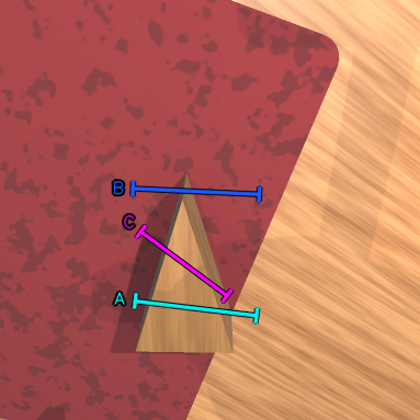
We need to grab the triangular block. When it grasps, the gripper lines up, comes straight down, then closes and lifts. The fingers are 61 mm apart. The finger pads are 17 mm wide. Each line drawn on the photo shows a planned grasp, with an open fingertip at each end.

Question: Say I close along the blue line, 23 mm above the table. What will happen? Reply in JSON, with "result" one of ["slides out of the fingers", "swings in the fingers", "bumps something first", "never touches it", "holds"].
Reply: {"result": "holds"}
